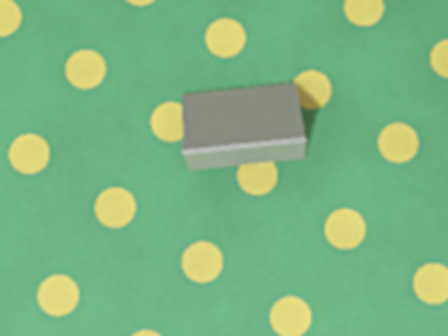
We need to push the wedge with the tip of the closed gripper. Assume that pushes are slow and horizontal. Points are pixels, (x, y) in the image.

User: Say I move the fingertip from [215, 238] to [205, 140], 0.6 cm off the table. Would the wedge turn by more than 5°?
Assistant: Yes.

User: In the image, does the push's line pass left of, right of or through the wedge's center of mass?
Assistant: Left of it

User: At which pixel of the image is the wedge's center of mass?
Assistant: [243, 131]

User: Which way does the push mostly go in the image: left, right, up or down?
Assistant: up
